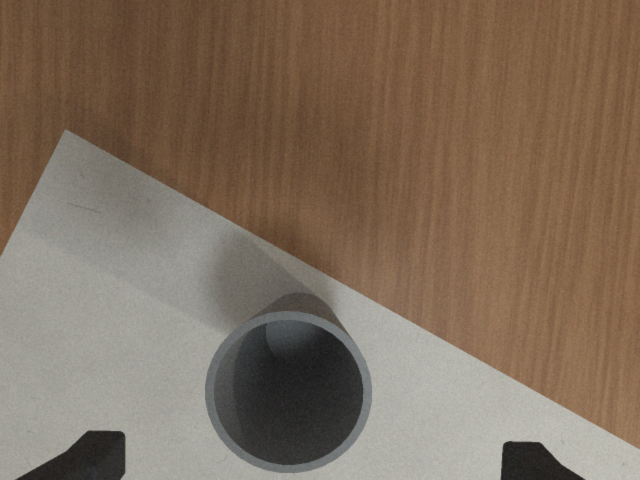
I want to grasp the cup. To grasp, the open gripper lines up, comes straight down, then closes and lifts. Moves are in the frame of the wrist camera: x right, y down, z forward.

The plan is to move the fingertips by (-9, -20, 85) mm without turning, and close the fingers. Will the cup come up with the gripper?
Yes.

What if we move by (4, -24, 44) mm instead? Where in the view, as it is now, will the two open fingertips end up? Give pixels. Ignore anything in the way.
(191, 326) and (458, 333)

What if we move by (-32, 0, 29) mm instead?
(71, 408) and (367, 415)

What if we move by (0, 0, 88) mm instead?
(212, 357) and (420, 363)
